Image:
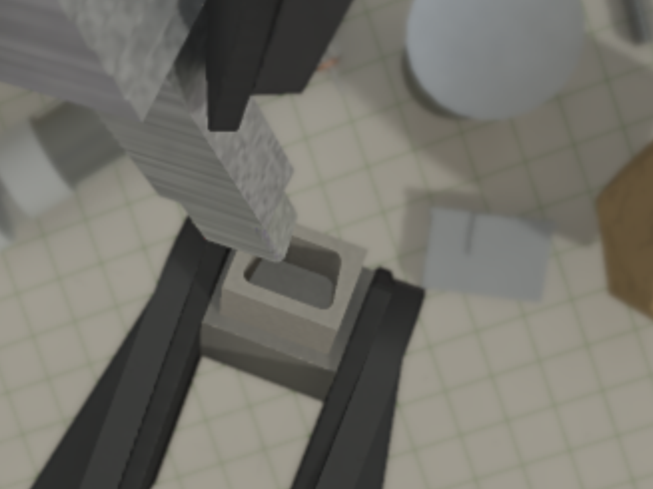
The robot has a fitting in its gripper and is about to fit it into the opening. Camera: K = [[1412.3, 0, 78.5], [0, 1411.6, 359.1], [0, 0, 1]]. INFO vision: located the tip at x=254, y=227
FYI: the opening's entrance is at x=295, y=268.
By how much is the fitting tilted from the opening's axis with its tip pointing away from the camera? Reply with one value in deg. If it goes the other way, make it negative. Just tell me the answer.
-4
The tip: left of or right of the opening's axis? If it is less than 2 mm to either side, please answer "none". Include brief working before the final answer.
Tip at x=254, y=227, opening at x=295, y=268
Gap along the axis ≈ 8.5 mm
Pushed straight in, it lands at x=250, y=255
Its miss has a component of 46.5 px left
Scale that way ≈ 10.15 px/mm
Offset = 46.5 / 10.15 = 4.6 mm
Answer: left
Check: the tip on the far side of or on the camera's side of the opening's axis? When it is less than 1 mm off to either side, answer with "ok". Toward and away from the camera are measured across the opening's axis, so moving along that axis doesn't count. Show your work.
Tip at x=254, y=227, opening at x=295, y=268
Gap along the axis ≈ 8.5 mm
Pushed straight in, it lands at x=250, y=255
Its miss has a component of 5.0 px away from the camera
Scale that way ≈ 9.64 px/mm
Offset = 5.0 / 9.64 = 0.5 mm
Answer: ok
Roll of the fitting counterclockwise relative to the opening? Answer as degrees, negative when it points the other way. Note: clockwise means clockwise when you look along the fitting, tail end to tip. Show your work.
Across its tip, its midline runs from x=242, y=251 to x=266, y=203
Matched to the opening, that would run from x=244, y=252 to x=264, y=202
So it's rolled about 5° clockwise
Answer: -5
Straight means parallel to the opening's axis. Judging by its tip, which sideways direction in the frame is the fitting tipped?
Right
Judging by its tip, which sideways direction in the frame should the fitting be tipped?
Left
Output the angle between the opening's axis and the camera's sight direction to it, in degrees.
18 deg
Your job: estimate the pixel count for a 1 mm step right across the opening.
10.2
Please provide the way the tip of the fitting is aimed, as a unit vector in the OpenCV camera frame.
[0.39, 0.35, 0.85]
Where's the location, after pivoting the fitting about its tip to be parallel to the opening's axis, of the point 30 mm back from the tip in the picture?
x=273, y=94
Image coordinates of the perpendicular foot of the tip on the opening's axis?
x=302, y=241
